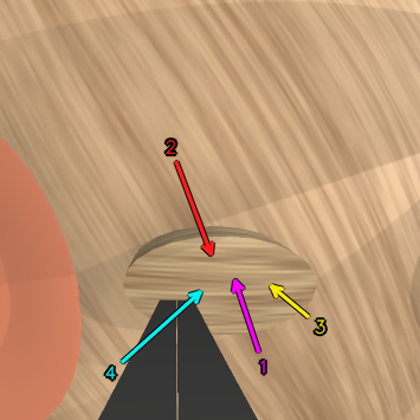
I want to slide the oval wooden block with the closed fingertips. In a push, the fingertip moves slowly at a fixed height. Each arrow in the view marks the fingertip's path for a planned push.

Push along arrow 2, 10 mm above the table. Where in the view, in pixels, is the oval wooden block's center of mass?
(219, 278)

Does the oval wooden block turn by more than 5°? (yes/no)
no
